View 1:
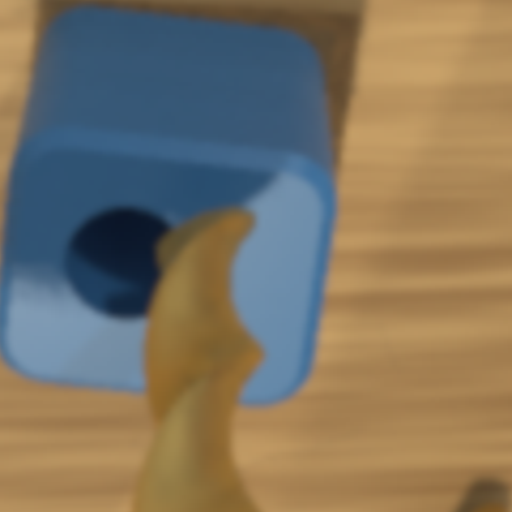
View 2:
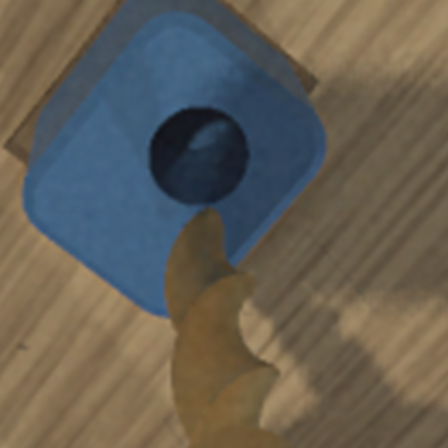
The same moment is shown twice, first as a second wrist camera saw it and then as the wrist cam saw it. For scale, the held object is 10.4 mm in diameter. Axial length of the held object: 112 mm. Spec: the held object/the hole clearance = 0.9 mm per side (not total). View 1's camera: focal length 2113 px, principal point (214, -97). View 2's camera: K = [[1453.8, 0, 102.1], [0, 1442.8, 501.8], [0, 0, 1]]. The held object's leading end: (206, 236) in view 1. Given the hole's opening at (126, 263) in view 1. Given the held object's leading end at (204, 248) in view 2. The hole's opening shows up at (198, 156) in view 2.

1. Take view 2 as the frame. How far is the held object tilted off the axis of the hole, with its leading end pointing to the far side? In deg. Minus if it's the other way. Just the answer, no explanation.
0
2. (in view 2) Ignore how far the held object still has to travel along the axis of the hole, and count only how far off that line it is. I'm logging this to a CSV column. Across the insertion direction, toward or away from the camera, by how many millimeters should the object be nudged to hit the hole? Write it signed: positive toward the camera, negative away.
9.6
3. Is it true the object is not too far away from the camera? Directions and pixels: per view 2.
No
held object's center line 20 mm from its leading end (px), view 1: (204, 340)
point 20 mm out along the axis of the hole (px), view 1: (115, 366)
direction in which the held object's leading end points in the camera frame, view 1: [0.00, -0.29, 0.96]
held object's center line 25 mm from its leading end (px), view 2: (216, 321)
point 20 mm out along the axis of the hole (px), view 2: (207, 203)
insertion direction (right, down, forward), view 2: [0.01, -0.46, 0.89]
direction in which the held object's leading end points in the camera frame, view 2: [0.01, -0.46, 0.89]
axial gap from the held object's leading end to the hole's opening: 5.6 mm
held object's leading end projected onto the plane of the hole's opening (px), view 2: (201, 234)
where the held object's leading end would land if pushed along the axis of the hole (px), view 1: (207, 210)
